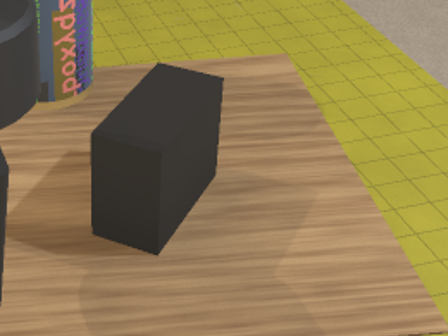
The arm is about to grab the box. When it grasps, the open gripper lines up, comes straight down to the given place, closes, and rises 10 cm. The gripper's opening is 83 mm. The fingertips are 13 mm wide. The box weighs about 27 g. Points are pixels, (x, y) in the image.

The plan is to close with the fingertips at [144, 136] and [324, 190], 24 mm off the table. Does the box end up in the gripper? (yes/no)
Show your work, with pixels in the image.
Way in: a finger hits the box at [150, 76].
Answer: no
